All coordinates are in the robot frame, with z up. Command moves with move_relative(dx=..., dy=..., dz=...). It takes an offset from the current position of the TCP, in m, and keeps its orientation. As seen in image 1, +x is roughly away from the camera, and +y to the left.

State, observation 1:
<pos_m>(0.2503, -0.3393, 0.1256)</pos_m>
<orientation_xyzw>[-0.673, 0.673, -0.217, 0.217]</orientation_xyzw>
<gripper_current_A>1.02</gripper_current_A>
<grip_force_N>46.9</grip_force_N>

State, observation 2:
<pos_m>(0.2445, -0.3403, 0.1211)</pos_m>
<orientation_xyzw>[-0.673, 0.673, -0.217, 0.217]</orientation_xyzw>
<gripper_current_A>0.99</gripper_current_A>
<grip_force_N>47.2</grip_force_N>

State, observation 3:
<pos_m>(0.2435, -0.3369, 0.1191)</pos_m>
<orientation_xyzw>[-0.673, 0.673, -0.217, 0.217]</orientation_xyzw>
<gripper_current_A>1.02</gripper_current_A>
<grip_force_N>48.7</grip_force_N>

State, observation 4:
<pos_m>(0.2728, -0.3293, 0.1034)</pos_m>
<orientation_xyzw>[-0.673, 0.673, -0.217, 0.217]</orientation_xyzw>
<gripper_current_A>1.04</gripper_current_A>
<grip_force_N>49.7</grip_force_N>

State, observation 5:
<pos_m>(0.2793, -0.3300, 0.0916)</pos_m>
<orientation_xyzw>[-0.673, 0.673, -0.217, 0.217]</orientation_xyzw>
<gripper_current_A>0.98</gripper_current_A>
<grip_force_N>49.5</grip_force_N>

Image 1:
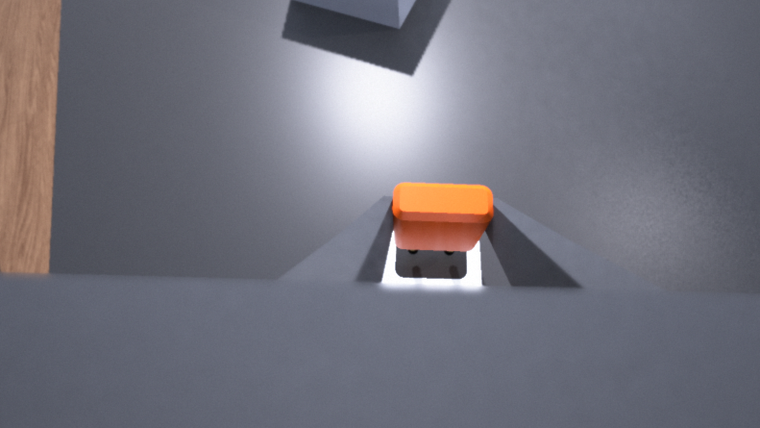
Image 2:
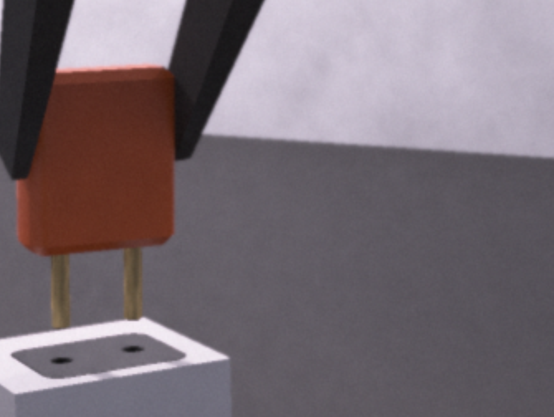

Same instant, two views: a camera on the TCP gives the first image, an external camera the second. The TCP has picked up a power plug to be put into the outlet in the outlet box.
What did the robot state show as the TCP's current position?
(0.2793, -0.3300, 0.0916)
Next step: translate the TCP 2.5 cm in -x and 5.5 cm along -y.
move_relative(dx=-0.0250, dy=-0.0550, dz=0.0000)
